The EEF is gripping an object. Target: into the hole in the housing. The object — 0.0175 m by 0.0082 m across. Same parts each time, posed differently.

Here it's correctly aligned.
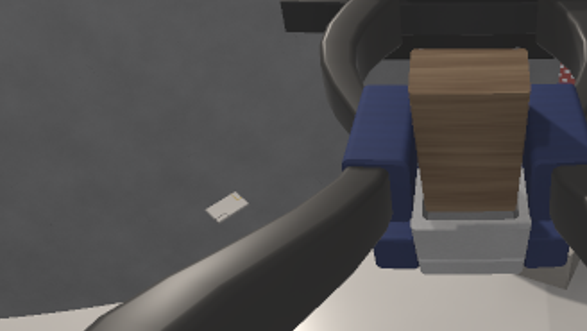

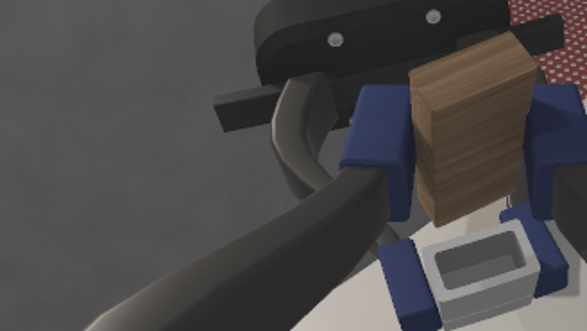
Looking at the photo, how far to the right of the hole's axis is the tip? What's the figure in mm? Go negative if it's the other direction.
-3

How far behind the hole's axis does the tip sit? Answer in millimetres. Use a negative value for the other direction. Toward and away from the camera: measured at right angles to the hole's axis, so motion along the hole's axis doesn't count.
6

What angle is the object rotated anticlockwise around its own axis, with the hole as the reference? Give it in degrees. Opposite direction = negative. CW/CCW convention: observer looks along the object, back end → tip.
10

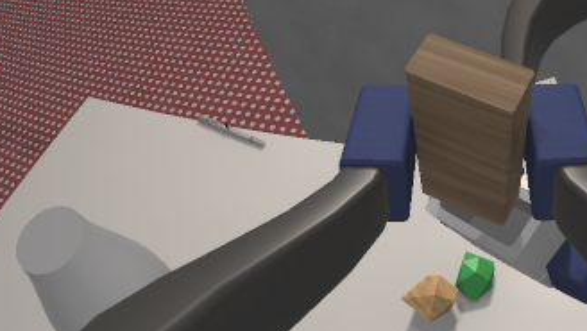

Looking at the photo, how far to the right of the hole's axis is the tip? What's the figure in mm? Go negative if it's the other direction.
-2

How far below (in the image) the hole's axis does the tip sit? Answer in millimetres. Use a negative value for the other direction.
-2

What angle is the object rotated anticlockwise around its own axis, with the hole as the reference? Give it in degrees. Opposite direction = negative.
11

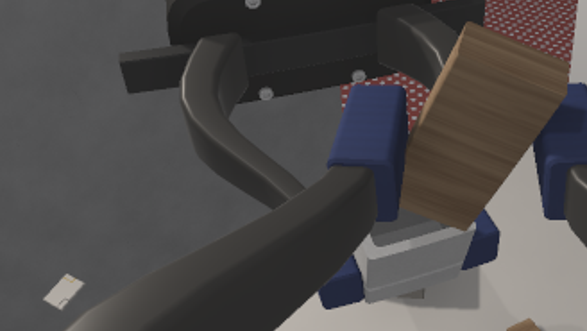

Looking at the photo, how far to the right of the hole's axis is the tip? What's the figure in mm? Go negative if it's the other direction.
2

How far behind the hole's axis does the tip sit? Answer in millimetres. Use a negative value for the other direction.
-1

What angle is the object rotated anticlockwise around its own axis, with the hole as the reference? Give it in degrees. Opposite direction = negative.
-36

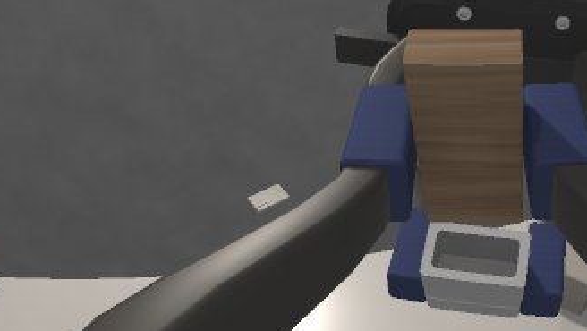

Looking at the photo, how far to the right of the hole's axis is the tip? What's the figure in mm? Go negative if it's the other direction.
0

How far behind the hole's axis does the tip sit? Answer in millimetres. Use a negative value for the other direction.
0

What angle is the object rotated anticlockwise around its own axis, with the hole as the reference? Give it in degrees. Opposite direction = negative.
6

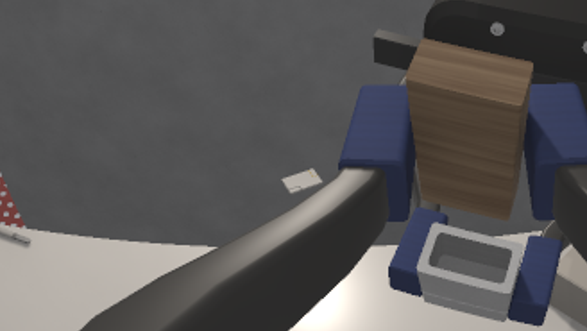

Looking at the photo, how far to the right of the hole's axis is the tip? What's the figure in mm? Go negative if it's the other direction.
0

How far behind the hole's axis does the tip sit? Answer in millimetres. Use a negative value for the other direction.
0

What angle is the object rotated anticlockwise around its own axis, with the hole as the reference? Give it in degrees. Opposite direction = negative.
0

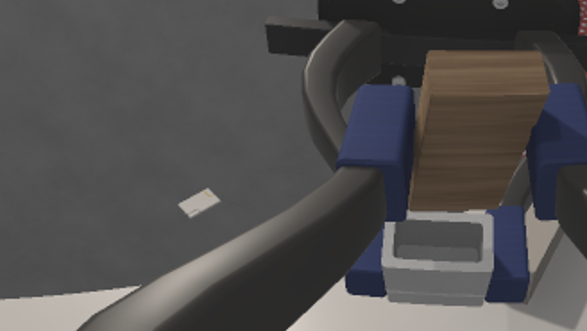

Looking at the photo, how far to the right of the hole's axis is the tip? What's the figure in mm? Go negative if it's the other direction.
2

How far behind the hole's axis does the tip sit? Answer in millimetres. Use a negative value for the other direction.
4

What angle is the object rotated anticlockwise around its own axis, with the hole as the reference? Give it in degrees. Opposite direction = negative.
7
